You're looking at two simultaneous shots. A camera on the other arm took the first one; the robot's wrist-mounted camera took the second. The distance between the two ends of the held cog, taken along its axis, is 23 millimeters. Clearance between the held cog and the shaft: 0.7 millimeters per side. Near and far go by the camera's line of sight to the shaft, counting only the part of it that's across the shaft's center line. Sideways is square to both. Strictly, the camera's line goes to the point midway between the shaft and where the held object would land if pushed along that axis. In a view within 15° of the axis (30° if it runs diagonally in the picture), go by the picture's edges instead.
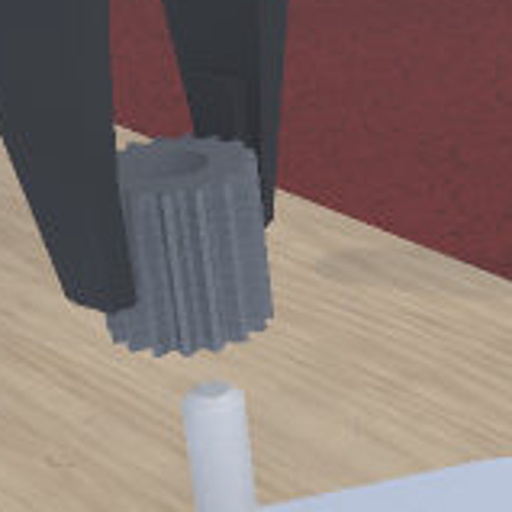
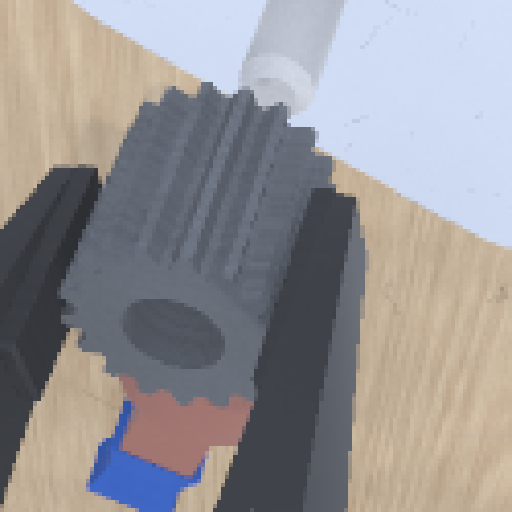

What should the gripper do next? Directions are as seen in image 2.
Shift the held cog 1.8 mm right. Then slide it straight on.
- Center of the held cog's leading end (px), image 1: (191,320)
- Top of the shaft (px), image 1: (211,389)
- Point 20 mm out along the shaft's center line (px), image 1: (194,263)
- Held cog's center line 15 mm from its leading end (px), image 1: (177,222)
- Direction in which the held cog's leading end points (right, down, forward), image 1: [0.05, 0.88, 0.48]
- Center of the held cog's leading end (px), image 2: (231,165)
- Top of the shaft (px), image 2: (272,95)
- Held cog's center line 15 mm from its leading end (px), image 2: (195,269)
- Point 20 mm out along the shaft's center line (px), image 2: (228,224)
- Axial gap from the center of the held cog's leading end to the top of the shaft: 11.9 mm
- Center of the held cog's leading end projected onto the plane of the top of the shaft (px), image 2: (257,92)
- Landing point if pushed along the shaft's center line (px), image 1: (200,393)
